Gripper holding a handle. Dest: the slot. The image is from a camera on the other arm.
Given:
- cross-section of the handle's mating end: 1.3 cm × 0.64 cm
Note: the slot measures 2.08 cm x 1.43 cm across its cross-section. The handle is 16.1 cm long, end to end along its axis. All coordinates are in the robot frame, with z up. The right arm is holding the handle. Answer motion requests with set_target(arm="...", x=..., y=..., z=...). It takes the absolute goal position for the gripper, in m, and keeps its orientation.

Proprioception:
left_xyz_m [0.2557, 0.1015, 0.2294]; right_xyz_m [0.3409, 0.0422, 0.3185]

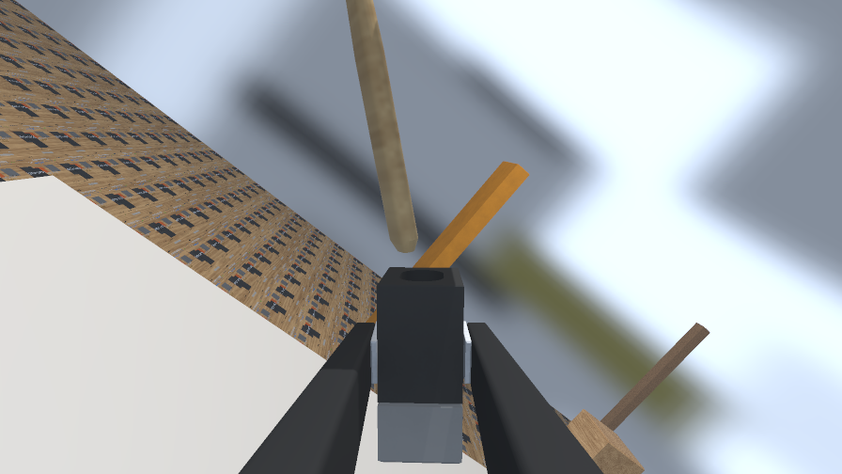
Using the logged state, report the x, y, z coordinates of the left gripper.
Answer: [0.2557, 0.1015, 0.2294]
